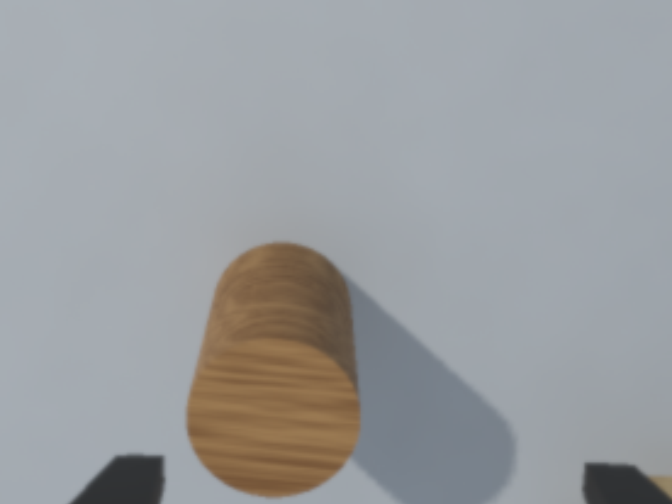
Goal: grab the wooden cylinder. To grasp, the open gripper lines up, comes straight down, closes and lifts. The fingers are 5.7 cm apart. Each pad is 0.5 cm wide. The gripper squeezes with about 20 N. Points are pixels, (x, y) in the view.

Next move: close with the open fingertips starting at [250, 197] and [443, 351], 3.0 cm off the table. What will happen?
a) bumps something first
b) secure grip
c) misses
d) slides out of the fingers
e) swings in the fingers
c
